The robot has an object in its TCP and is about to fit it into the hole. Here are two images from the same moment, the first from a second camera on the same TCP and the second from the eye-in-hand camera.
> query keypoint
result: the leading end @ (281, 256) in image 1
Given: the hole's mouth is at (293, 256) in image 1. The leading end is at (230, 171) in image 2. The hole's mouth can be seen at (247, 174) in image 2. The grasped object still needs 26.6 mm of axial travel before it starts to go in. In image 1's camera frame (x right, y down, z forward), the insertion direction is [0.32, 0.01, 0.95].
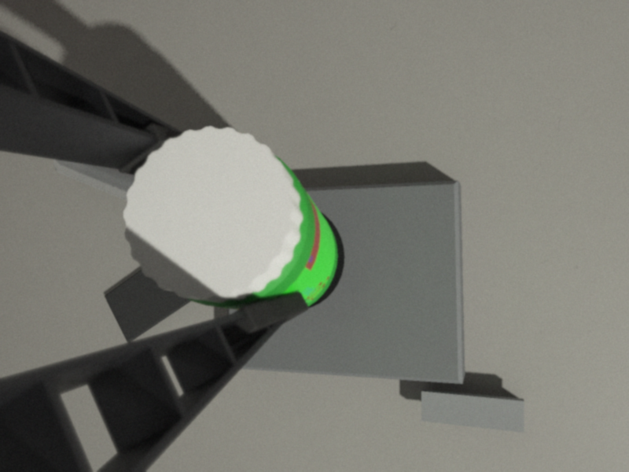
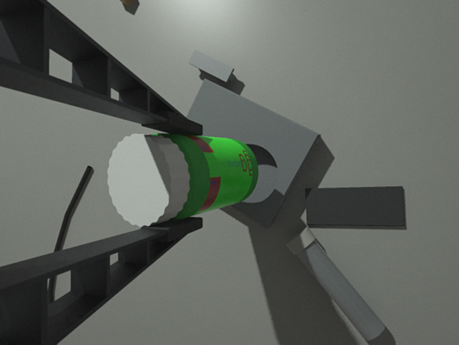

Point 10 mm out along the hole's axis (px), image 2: (244, 173)
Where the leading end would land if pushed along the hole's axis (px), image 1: (304, 254)
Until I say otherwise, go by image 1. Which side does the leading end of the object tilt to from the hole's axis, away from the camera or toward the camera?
Away
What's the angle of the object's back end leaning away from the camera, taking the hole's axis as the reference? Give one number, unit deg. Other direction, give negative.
-11
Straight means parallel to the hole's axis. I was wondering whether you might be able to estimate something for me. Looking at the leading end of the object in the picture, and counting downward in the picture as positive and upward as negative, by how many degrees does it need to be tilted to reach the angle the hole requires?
-9°
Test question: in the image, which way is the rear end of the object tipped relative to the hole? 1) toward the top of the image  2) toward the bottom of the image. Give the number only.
1
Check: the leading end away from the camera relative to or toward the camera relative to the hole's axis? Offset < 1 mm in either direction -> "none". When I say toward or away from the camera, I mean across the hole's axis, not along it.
Toward
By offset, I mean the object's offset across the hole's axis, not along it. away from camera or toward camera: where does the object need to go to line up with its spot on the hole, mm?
away from camera, 5 mm
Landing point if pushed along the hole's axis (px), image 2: (241, 171)
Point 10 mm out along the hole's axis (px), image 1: (284, 257)
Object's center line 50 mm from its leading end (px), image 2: (182, 176)
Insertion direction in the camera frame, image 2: [0.32, 0.01, 0.95]
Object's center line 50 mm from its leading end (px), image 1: (243, 233)
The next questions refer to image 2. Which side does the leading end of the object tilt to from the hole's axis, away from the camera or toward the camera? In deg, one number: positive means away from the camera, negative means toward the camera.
-13
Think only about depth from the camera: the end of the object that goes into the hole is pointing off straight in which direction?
Toward the camera
